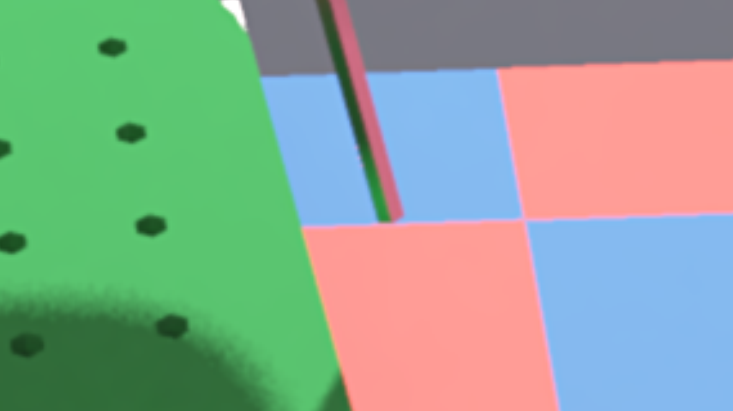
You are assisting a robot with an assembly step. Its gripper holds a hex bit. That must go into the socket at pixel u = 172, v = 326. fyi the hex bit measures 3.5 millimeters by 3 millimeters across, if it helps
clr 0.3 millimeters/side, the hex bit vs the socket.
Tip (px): x=390, y=216
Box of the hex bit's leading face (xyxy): [376, 207, 404, 225]
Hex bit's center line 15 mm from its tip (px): x=359, y=105
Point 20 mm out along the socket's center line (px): x=168, y=188
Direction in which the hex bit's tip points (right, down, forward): [0.24, 0.83, 0.50]
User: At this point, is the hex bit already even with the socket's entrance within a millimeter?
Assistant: No
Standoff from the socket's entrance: 8.6 mm
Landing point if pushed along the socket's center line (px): x=388, y=274
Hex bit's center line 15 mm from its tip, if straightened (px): x=393, y=111
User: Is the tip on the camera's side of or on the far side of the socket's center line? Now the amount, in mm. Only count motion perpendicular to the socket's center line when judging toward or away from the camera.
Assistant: 8.2 mm to the far side
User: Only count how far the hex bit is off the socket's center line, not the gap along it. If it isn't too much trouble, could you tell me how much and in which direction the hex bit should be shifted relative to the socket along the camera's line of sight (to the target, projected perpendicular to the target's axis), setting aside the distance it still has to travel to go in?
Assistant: 8.2 mm toward the camera
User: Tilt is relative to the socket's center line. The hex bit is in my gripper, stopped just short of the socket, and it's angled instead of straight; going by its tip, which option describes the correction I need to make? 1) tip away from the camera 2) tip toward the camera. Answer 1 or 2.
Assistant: 1
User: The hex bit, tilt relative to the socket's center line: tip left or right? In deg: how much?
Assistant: 14° right
